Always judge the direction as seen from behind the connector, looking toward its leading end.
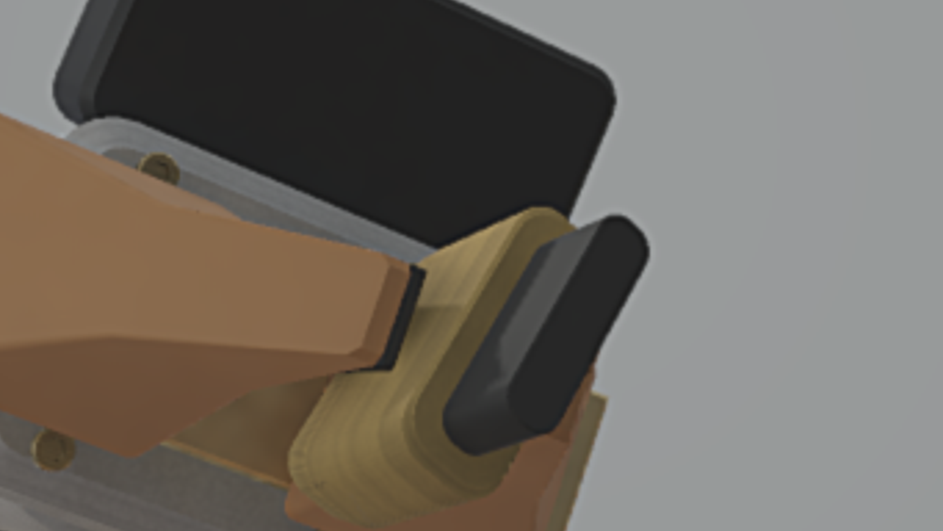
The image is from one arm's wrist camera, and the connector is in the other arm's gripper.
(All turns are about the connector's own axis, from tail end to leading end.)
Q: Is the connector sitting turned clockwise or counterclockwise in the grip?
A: Counterclockwise
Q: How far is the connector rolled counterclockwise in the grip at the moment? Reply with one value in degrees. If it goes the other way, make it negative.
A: 17.0
